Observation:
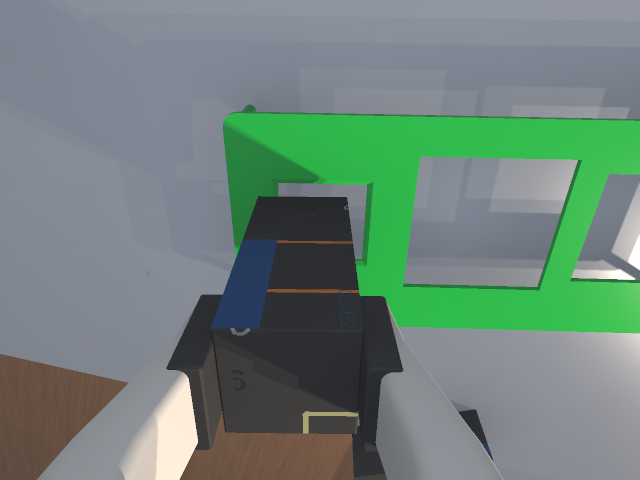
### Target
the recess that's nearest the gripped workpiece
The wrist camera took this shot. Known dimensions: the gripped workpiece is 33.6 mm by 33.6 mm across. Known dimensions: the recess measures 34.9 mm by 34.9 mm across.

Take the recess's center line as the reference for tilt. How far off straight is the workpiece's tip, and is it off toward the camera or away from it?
2°, away from the camera

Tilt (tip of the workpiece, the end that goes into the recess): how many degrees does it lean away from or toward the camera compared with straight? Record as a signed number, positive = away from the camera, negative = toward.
2°

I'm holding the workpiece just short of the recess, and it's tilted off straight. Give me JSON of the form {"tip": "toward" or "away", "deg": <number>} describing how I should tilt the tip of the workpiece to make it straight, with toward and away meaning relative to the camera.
{"tip": "toward", "deg": 2}

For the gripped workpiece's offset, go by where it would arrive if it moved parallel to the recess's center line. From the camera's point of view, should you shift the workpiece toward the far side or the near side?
The near side

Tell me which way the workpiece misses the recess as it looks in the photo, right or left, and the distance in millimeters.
Left, 7.1 millimeters
